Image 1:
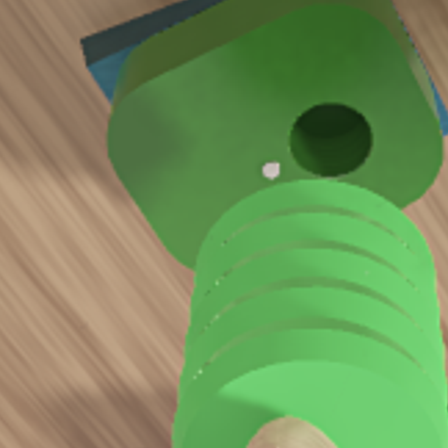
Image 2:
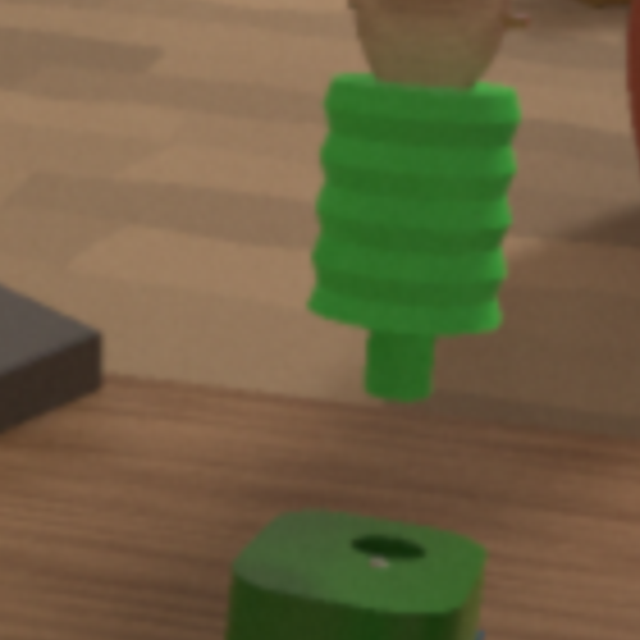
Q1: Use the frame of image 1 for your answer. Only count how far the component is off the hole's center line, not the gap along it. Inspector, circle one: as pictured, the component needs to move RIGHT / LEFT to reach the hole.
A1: Right

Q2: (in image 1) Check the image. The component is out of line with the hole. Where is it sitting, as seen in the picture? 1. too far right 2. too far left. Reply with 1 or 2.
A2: 2

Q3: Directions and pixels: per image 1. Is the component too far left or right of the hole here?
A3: left

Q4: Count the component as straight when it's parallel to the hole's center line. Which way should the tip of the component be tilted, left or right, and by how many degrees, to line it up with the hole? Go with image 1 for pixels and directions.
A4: Left, 2 degrees

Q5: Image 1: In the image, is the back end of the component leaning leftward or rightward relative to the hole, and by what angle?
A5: Leftward, 2°

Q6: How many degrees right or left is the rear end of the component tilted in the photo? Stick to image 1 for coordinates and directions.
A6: 2° left.
